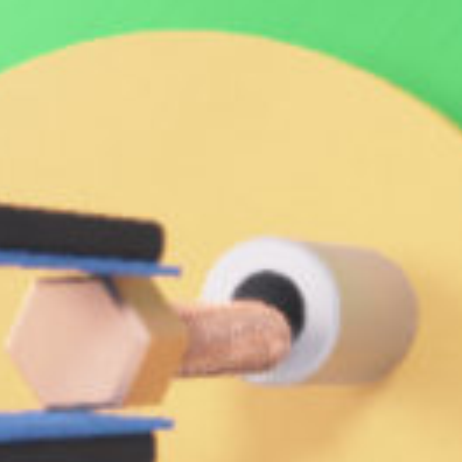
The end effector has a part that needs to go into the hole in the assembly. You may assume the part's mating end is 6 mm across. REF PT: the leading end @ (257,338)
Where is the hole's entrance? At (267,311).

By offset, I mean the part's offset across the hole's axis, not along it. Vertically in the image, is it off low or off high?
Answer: Low

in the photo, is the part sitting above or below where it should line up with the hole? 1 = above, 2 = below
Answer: 2

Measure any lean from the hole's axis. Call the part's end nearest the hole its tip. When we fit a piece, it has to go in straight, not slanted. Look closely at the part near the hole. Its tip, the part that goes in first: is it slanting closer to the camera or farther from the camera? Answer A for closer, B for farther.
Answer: B

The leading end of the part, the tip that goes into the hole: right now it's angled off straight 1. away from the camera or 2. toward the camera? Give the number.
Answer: 1
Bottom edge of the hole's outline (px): (266,354)
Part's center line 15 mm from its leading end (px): (159,341)
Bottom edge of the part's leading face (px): (257,373)
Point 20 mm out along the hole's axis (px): (122,306)
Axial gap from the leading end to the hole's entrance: 1.3 mm
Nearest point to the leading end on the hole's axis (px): (259,311)
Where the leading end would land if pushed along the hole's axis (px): (266,338)
